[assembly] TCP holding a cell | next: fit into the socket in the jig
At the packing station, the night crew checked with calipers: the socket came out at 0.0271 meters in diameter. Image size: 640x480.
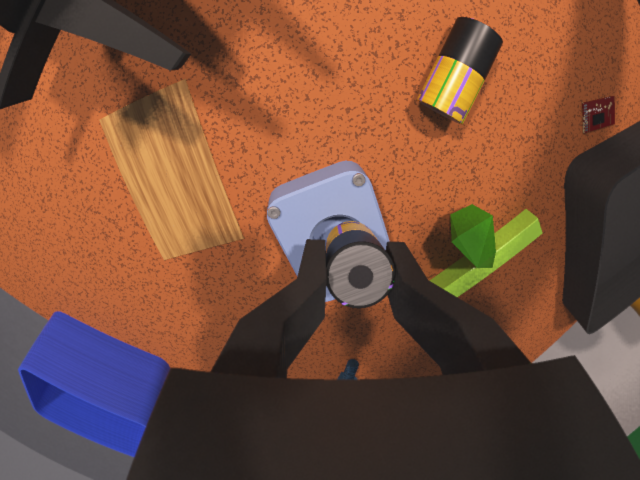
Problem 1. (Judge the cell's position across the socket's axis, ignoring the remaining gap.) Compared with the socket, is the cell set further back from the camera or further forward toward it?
Further back

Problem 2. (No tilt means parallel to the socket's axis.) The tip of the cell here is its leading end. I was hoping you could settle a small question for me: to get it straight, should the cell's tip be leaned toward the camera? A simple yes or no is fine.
Yes

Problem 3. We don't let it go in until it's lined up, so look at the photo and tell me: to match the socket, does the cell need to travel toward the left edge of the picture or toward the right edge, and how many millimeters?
Toward the left edge, 5.8 mm

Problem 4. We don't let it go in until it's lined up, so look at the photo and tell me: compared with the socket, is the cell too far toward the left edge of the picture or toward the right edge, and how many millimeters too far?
Toward the right edge, 5.8 mm

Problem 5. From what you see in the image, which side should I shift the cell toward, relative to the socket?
The left
